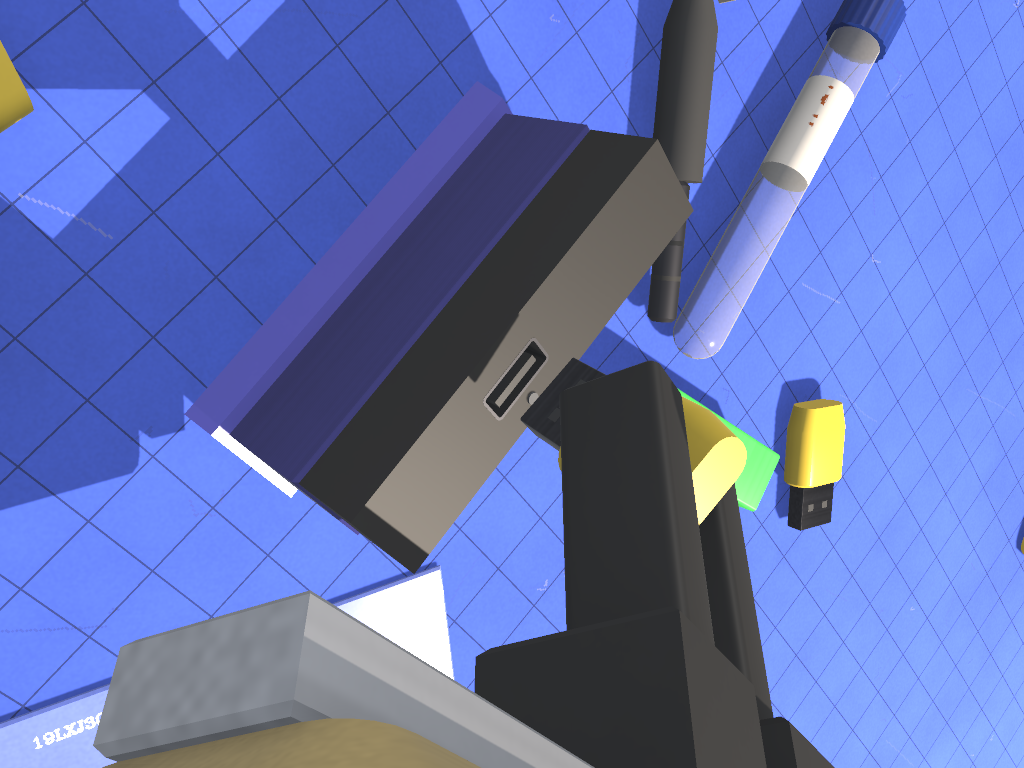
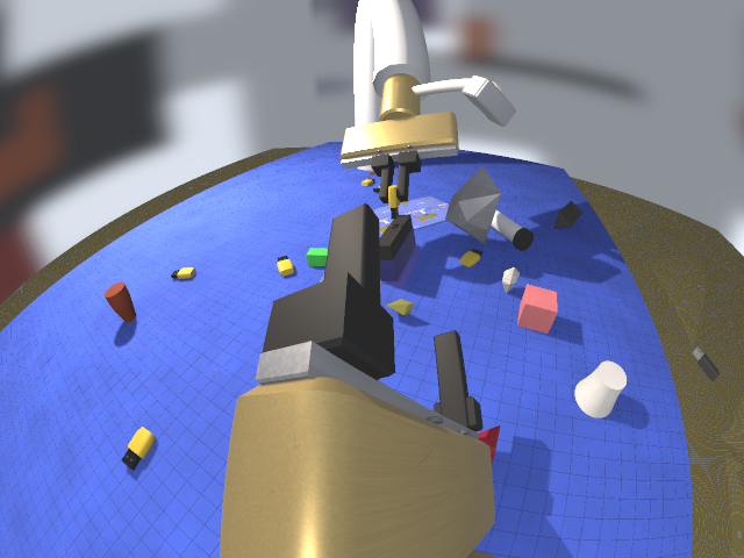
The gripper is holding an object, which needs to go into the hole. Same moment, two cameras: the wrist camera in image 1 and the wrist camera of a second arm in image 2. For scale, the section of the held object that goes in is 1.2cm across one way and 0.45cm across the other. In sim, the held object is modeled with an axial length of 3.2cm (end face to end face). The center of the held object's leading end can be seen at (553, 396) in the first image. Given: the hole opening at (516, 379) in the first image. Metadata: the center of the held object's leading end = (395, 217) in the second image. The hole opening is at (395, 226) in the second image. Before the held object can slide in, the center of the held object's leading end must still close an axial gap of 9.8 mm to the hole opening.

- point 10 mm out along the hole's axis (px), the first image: (560, 398)
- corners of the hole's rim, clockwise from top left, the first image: (532, 339), (547, 357), (499, 418), (484, 401)
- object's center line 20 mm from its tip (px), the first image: (639, 448)
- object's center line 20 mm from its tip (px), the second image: (393, 198)
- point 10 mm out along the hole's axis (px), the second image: (393, 217)
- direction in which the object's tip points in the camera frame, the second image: [0.08, 0.89, 0.45]
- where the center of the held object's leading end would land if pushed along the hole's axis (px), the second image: (396, 226)
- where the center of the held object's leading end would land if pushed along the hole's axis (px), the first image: (510, 376)

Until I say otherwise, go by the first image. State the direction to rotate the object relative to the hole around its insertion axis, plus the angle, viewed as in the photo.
clockwise, 2°

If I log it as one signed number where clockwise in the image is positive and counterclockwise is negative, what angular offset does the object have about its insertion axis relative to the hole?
-2°

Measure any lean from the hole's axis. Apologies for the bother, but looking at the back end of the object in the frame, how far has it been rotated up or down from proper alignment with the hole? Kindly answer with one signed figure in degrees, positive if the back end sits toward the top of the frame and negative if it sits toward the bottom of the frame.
-5°

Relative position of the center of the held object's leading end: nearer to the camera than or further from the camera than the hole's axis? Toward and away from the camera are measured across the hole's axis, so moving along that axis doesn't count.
nearer

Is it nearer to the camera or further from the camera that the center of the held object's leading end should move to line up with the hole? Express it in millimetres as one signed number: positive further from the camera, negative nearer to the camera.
1.3

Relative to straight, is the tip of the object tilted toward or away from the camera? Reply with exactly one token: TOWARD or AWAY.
AWAY

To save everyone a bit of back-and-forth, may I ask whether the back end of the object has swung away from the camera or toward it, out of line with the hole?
Toward
